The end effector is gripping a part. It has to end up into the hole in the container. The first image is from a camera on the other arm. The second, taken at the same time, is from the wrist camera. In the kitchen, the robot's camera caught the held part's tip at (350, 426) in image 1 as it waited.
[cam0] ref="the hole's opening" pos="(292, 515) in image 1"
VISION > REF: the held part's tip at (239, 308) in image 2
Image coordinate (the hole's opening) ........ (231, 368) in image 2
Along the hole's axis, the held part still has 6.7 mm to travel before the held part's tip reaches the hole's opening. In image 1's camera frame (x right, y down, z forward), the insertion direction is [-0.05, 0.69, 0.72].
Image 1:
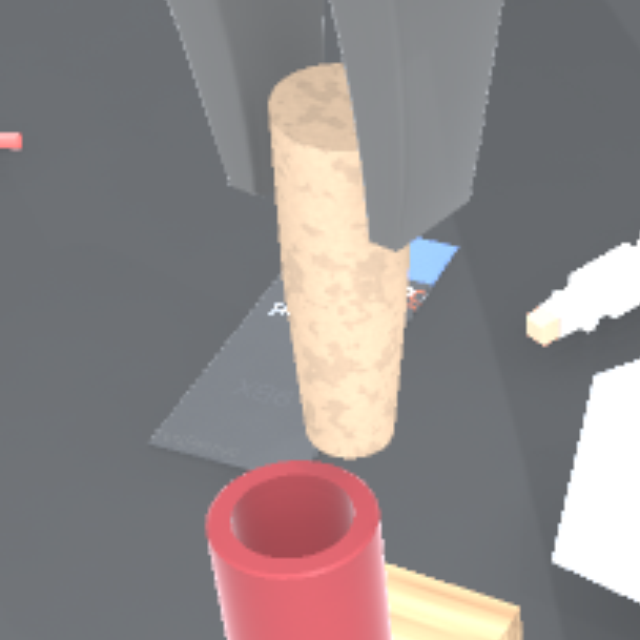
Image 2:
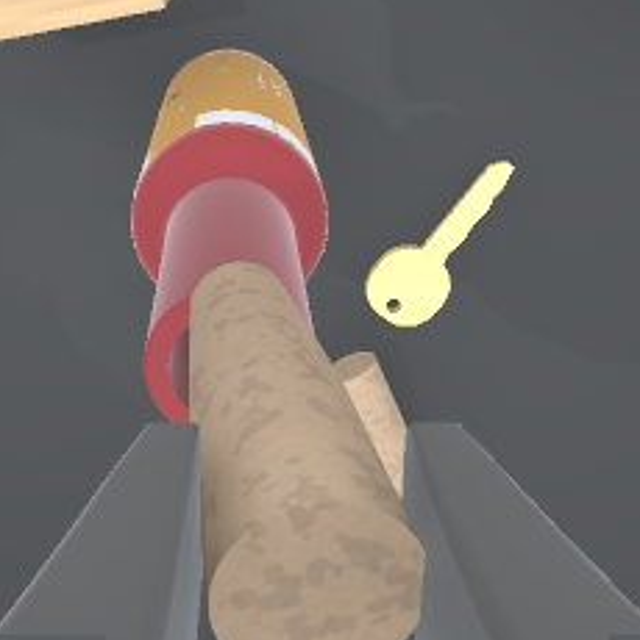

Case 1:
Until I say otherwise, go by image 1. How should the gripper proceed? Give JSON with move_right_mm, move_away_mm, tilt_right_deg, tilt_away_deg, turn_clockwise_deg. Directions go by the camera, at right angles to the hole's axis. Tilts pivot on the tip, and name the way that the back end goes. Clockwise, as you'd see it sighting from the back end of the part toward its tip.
{"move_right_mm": -7.7, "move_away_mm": -6.6, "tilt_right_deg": -3, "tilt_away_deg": 5, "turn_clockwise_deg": 0}
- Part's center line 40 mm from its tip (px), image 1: (342, 142)
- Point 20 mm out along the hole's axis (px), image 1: (273, 380)
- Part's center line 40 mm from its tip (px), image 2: (308, 553)
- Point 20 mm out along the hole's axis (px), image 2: (232, 462)
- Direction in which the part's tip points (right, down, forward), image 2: [-0.13, -0.43, 0.89]
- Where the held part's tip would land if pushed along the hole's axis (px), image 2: (238, 284)
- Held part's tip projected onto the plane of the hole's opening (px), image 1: (354, 469)

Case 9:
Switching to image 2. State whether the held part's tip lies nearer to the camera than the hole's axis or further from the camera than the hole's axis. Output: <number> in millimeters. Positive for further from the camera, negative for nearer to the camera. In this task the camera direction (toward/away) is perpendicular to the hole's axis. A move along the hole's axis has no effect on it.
-10.0

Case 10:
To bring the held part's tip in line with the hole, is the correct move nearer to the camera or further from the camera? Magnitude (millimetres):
Further, 10.0 mm

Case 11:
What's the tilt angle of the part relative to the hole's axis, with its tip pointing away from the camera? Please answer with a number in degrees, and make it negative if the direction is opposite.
-2
